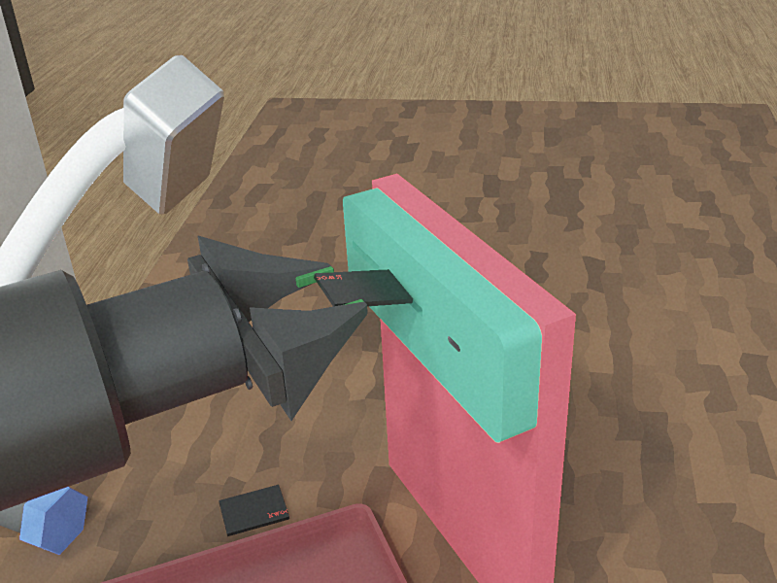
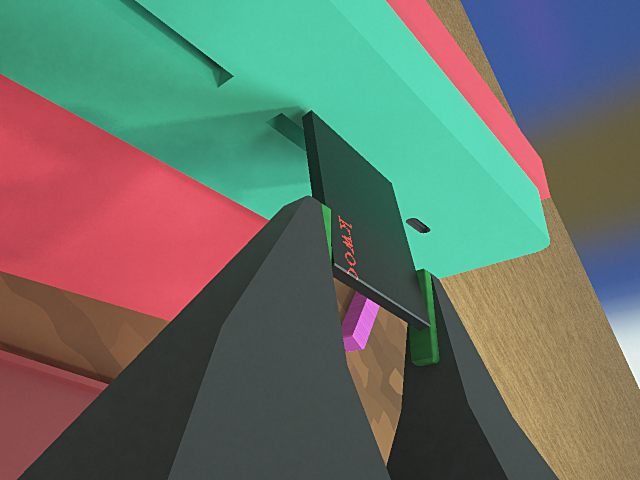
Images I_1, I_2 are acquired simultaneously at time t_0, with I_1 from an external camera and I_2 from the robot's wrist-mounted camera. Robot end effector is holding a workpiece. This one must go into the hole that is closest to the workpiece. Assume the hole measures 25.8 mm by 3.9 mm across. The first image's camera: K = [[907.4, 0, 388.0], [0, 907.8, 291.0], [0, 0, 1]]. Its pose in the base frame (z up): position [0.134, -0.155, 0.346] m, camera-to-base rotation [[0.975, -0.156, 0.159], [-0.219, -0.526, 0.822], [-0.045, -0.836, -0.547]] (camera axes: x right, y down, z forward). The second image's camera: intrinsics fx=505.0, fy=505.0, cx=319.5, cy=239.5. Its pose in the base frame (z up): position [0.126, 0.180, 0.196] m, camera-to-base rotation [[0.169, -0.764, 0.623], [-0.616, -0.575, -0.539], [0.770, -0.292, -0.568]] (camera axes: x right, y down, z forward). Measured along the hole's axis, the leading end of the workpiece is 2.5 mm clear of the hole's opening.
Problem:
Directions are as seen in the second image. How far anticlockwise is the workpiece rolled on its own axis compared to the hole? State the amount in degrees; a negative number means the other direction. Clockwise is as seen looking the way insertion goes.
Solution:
0

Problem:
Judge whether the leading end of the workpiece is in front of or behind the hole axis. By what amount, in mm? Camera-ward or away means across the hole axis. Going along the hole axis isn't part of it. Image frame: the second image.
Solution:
3.5 mm in front

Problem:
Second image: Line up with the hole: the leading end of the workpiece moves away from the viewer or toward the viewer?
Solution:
Away

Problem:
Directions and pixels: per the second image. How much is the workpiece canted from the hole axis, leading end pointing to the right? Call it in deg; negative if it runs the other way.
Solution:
-6

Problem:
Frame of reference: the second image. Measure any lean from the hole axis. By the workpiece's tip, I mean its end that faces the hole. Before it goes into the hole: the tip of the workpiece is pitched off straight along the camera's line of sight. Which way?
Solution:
Away from the lens

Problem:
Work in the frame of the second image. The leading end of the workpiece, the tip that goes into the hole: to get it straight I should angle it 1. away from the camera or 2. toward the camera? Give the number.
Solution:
2

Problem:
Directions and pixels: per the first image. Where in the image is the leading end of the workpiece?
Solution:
[400, 285]

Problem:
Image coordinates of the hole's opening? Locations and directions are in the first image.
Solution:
[406, 297]

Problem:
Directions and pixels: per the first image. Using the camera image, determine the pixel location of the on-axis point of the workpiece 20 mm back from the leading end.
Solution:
[353, 288]

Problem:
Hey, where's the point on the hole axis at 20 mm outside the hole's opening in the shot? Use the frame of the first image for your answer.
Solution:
[361, 311]

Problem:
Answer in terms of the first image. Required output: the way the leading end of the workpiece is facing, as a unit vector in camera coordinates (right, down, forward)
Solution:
[0.91, -0.06, 0.41]

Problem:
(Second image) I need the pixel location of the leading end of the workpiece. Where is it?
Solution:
[350, 152]

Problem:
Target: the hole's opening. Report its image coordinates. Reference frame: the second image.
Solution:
[321, 153]

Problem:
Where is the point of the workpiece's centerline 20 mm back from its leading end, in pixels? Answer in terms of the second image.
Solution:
[368, 236]

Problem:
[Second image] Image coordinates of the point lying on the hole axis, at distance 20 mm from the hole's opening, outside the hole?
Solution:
[320, 247]

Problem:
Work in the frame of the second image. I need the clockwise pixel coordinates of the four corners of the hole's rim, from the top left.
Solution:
[265, 122], [281, 112], [368, 179], [353, 186]

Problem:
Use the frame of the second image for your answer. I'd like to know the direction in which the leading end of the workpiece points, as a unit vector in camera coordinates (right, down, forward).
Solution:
[-0.10, -0.77, 0.63]

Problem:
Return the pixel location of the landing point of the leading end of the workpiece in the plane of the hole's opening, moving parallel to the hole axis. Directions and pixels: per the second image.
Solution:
[349, 140]

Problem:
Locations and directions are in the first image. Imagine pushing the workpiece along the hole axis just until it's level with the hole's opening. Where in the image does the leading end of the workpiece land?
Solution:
[406, 284]
